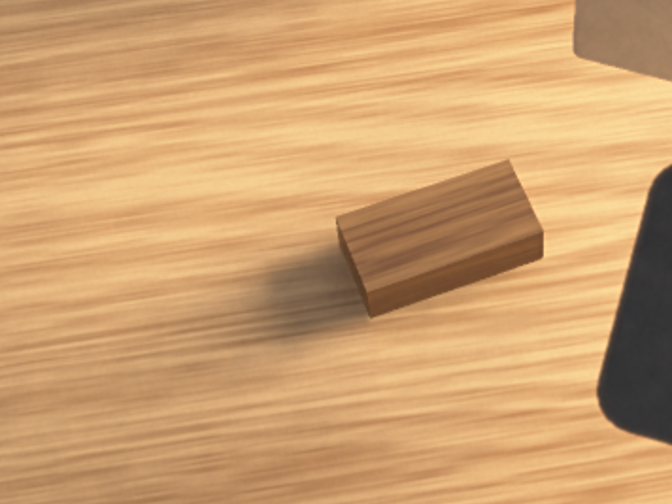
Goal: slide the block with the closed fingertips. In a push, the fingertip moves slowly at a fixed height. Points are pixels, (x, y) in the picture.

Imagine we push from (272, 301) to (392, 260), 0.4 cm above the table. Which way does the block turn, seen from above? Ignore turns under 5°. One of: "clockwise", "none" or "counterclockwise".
none
